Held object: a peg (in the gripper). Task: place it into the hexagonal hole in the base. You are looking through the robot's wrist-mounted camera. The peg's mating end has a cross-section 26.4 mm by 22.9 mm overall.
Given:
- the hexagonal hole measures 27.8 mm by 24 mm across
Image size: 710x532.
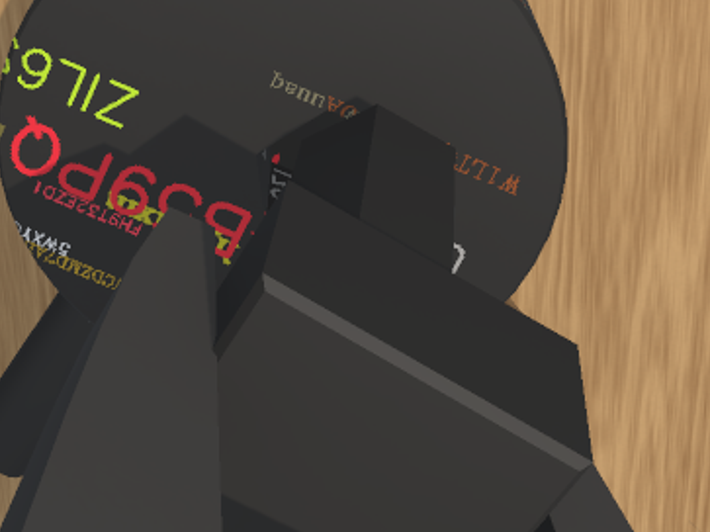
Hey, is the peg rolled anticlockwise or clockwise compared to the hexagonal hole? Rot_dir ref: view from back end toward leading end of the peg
Clockwise

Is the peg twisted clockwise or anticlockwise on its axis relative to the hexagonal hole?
Clockwise

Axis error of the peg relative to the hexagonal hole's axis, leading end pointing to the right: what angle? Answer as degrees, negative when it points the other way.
6.4

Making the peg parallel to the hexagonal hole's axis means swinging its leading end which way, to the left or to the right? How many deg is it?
6.4° left

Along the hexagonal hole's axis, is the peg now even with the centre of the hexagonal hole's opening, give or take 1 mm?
No
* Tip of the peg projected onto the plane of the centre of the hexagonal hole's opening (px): [376, 153]
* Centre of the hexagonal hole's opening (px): [335, 187]
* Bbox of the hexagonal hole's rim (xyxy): [257, 114, 413, 258]

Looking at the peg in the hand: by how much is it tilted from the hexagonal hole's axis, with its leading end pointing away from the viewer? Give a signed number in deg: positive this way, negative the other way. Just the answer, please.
0.6

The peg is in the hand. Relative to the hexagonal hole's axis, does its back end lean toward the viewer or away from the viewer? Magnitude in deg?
0.6° toward
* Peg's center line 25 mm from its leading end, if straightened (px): [386, 274]

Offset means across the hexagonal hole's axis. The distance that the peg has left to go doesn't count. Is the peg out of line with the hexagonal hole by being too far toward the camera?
Yes
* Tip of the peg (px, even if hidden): [378, 179]
